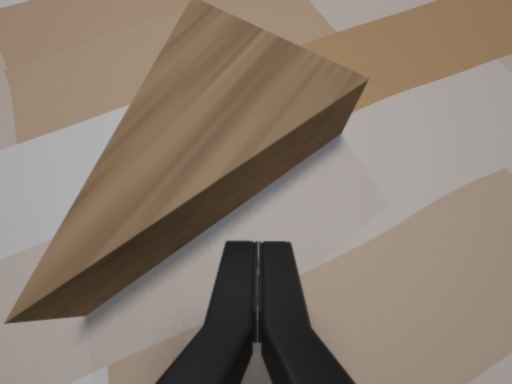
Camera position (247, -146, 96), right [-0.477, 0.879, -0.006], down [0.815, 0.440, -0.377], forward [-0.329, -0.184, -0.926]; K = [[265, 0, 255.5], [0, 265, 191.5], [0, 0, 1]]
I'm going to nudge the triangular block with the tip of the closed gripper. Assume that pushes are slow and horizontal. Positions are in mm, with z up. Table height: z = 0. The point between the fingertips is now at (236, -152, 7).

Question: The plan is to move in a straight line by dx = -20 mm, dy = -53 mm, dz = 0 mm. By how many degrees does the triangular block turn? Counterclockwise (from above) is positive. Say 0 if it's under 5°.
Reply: -44
